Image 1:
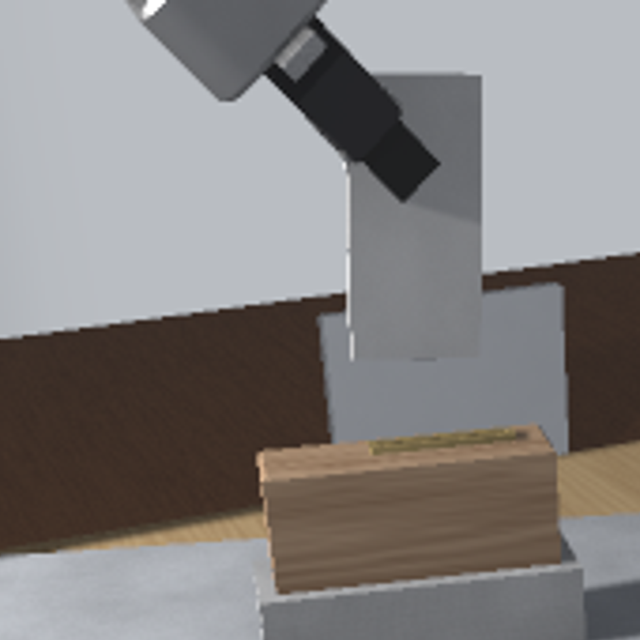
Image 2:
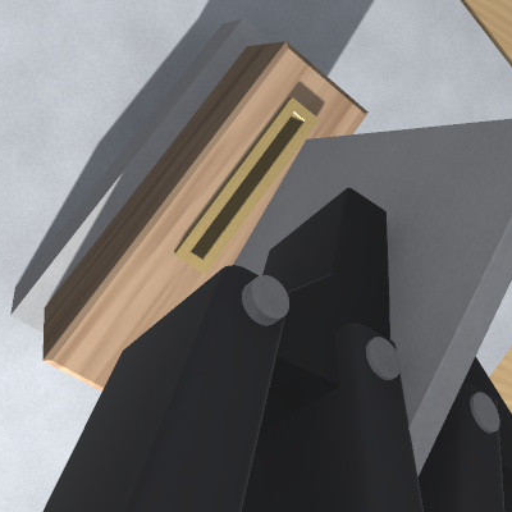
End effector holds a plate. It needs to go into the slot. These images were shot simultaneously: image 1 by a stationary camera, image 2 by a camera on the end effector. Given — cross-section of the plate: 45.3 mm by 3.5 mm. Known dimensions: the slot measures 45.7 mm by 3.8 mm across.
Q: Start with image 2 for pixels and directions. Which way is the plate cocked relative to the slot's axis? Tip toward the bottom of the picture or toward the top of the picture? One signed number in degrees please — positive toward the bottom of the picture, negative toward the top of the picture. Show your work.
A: Tip at (263, 227)
50 mm back along its center line: (344, 254)
If it were straight, that would be at (351, 291)
The difference has a component of 37.3 px toward the top of the picture
At about 6.05 px/mm, that's 37.3 / 6.05 = 6.2 mm
Its back end leans asin(6.2 / 50) = 7° that way, so its tip points toward the bottom of the picture
=> 7

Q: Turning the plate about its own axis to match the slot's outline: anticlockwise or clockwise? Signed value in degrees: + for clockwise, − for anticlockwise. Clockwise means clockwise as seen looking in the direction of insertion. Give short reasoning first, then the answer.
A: Across its tip, its midline runs from (210, 317) to (312, 143)
Matched to the slot, that would run from (204, 313) to (317, 147)
So it's rolled about 5° anticlockwise
=> 5

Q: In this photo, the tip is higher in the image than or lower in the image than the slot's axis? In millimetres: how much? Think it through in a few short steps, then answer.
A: Tip at (263, 227), slot at (249, 184)
Gap along the axis ≈ 28.4 mm
Pushed straight in, it lands at (232, 205)
Its miss has a component of 19.2 px toward the bottom of the picture
Scale that way ≈ 3.68 px/mm
Offset = 19.2 / 3.68 = 5.2 mm
=> 5.2 mm lower

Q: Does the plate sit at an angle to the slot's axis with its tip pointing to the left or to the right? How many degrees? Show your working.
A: Tip at (263, 227)
50 mm back along its center line: (344, 254)
If it were straight, that would be at (351, 291)
The difference has a component of 5.5 px to the left
At about 5.75 px/mm, that's 5.5 / 5.75 = 1.0 mm
Its back end leans asin(1.0 / 50) = 1° that way, so its tip points to the right
=> 1° right
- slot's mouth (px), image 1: (442, 437)
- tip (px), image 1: (415, 358)
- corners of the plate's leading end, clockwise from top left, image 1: (349, 358), (478, 356), (480, 357), (351, 360)
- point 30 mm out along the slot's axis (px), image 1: (435, 352)
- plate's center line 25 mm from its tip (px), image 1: (415, 282)
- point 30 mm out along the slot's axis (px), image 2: (284, 204)
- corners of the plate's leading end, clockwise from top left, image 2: (306, 139), (317, 147), (217, 320), (204, 313)
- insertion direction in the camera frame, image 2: [-0.42, -0.10, 0.90]
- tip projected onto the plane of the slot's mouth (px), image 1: (422, 439)
